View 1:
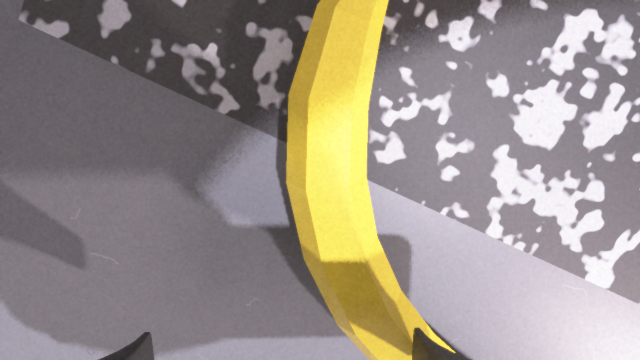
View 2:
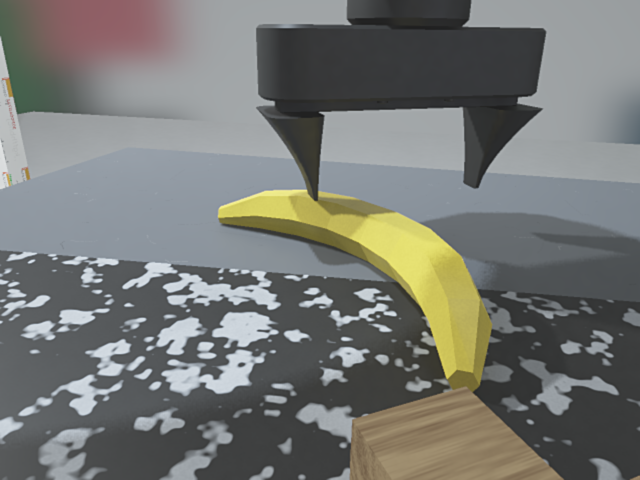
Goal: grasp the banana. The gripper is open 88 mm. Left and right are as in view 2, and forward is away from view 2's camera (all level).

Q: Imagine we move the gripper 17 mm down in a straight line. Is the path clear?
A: No.
